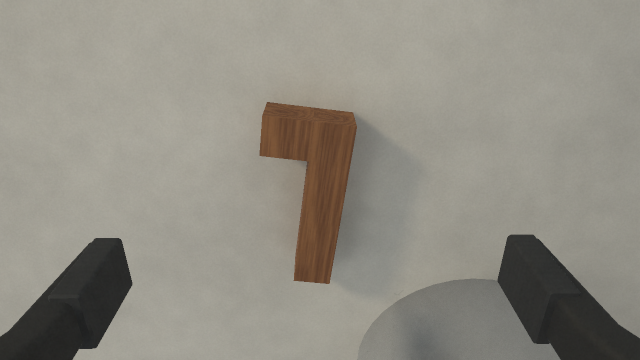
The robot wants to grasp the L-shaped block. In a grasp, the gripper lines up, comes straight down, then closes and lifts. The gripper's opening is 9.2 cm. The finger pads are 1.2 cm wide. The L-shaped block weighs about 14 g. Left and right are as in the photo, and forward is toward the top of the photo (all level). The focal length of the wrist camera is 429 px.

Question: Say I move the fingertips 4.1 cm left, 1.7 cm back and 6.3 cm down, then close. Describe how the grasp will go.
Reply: A finger hits the L-shaped block on the way in.
